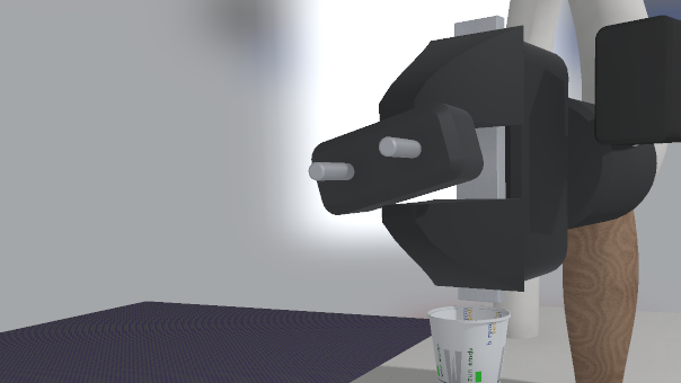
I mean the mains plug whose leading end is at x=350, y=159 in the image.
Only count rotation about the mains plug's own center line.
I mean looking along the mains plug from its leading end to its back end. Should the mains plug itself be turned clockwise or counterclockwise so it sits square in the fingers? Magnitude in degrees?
clockwise, 15 degrees
